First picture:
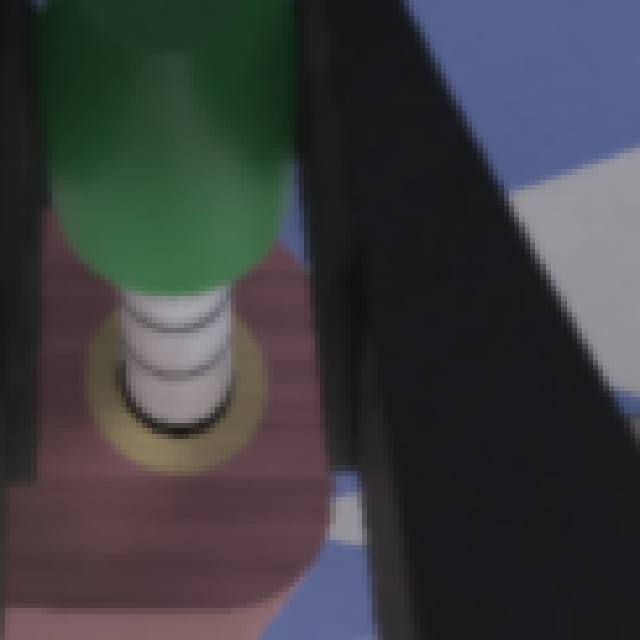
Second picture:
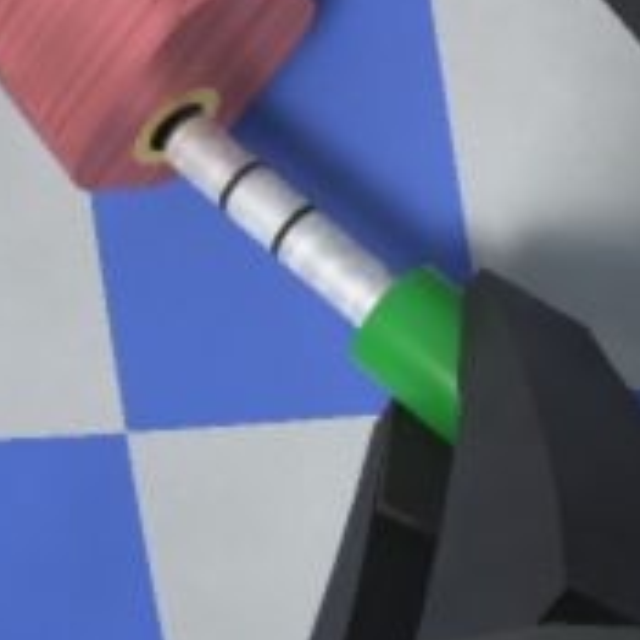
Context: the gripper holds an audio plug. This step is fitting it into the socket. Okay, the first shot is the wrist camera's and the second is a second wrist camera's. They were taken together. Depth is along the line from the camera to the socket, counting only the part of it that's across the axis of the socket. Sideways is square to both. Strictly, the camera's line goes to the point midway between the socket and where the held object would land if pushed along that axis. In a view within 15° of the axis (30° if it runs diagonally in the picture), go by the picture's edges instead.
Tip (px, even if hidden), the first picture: (178, 375)
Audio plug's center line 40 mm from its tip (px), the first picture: (167, 96)
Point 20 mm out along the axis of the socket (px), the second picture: (293, 265)
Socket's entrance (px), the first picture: (176, 379)
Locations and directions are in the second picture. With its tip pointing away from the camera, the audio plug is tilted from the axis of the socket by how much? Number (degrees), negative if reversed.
+2
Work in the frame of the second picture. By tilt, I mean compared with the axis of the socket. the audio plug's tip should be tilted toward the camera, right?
yes
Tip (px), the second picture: (181, 133)
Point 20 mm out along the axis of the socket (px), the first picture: (224, 268)
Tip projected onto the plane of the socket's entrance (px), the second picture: (175, 126)
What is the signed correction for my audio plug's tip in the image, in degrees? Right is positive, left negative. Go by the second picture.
8°
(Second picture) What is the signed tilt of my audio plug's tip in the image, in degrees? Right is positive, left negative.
-8°
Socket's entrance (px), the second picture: (176, 126)
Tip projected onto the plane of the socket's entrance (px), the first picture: (176, 380)
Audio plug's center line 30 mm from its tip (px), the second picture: (391, 313)
